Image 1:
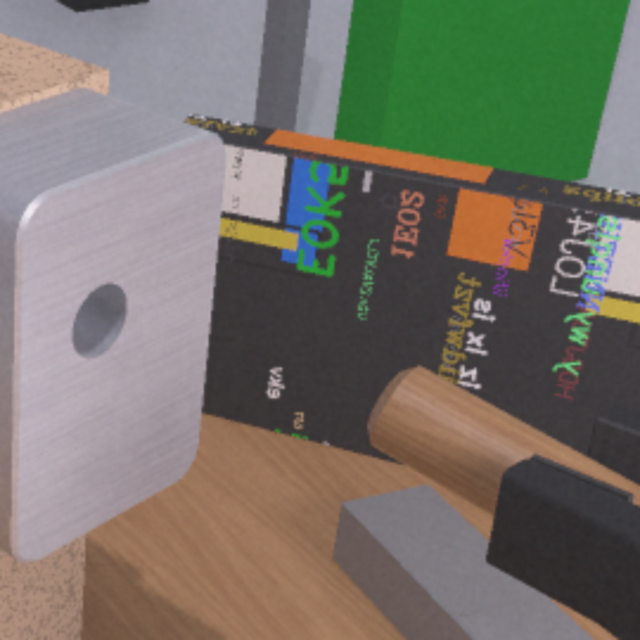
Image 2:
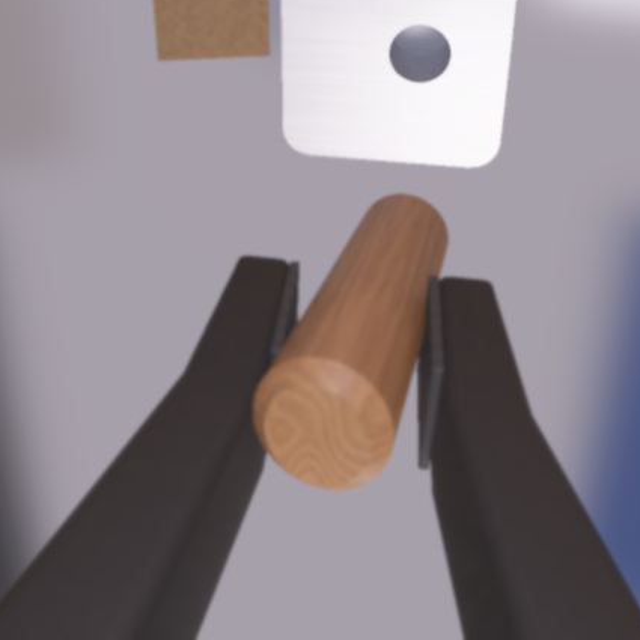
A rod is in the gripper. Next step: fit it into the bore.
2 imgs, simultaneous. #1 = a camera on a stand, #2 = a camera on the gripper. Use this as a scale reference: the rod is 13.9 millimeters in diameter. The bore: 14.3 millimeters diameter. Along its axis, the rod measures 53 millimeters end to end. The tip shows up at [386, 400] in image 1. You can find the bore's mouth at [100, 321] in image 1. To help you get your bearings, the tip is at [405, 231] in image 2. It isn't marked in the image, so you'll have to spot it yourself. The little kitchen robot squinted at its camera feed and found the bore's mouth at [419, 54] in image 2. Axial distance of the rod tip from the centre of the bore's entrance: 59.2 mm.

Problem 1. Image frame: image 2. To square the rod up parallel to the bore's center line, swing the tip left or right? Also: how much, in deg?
Left, 7.5°

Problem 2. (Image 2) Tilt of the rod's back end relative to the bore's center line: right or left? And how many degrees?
Left, 7.5°

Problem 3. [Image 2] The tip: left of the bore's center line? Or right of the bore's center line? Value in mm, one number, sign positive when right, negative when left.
-0.5

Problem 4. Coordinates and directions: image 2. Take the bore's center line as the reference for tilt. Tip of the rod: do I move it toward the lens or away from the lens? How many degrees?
Toward the lens, 11.0°

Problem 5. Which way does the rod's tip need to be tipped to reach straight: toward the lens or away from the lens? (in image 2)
Toward the lens, by 11.0°.

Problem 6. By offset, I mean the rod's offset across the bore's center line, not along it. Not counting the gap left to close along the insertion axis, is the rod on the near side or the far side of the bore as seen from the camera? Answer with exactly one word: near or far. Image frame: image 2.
far

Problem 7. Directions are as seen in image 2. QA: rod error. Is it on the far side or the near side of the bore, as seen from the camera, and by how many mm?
Far side, 9.3 mm
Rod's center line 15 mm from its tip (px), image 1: [474, 450]
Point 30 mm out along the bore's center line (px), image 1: [229, 383]
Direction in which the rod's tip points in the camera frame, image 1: [-0.76, -0.51, 0.41]
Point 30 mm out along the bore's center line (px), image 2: [416, 106]
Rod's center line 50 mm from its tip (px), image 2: [323, 420]
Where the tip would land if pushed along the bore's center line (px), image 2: [415, 91]
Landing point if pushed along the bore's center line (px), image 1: [104, 273]

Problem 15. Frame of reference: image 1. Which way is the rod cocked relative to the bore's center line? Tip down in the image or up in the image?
Up
